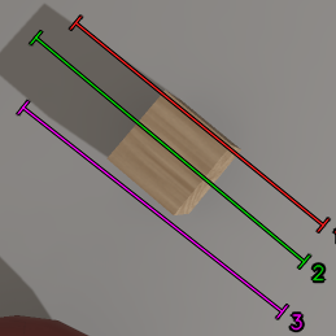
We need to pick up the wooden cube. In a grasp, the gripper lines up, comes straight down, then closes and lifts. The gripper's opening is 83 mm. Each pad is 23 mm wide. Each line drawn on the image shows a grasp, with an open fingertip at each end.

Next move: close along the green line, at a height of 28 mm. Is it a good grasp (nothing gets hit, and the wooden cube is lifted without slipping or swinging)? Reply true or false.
false
